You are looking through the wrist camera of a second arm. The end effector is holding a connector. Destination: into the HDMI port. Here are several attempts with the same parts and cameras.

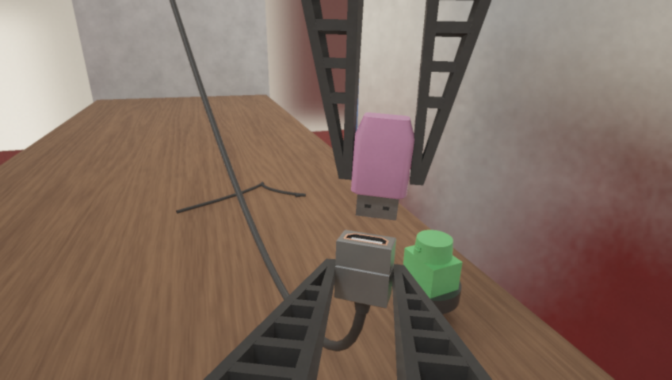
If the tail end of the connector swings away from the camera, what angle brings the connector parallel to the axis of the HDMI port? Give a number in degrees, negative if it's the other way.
+7
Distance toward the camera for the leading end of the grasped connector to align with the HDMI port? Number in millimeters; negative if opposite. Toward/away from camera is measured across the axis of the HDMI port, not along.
-1
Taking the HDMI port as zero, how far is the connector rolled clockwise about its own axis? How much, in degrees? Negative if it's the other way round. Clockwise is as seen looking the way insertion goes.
-8
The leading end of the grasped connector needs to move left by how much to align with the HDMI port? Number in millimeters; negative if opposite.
+3
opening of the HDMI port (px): [366, 238]
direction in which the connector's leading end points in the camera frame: [-0.05, 0.91, 0.41]

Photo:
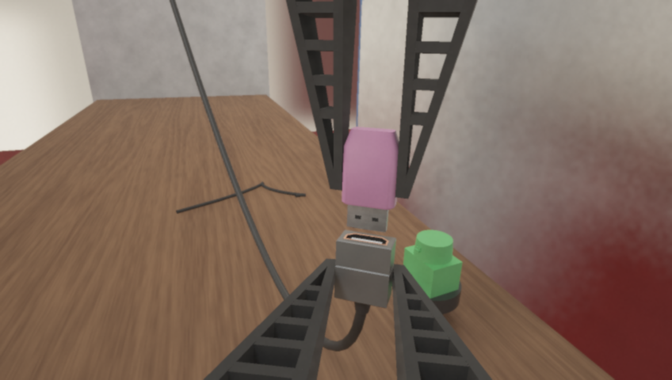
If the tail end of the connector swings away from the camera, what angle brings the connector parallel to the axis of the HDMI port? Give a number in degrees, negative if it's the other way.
0
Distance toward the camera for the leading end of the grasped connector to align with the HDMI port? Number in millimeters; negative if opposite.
0
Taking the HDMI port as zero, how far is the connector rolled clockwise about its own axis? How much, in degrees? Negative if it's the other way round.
0
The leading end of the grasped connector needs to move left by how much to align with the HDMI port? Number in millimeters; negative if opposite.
0
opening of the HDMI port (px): [366, 238]
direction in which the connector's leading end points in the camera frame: [-0.03, 0.95, 0.30]

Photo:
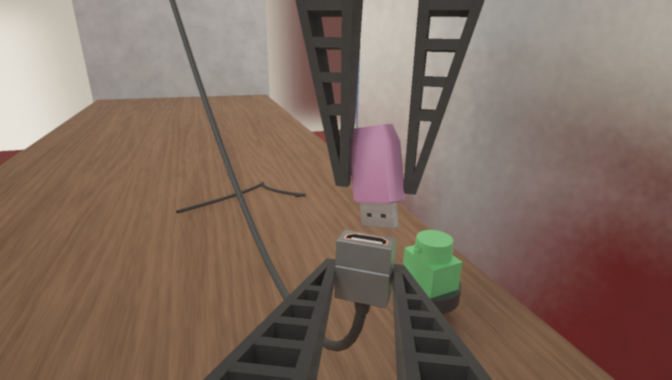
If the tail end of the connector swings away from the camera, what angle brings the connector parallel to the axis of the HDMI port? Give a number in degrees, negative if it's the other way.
-10
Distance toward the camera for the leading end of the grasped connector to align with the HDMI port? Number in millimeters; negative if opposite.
-1
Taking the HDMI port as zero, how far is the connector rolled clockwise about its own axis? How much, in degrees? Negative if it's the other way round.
+26
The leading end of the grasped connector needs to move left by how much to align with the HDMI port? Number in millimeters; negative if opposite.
+5
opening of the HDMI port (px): [366, 238]
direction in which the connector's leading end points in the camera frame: [0.10, 0.99, 0.11]

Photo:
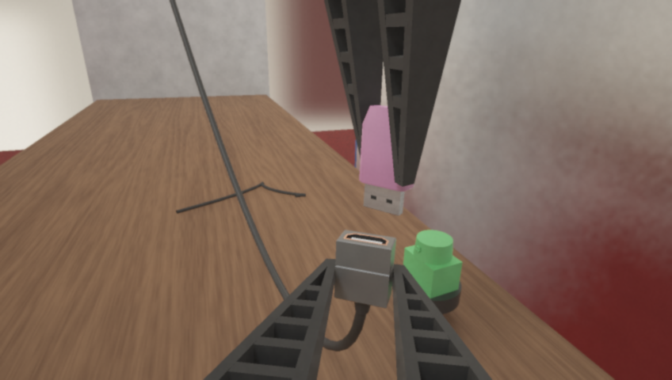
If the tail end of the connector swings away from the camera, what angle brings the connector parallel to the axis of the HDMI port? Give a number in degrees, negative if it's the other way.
-1
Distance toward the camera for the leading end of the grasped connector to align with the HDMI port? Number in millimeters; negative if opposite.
-1
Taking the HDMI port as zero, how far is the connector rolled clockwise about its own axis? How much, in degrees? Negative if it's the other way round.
+20
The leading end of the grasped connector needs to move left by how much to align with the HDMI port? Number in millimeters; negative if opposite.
+5
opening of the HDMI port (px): [366, 238]
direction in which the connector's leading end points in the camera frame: [-0.04, 0.96, 0.29]
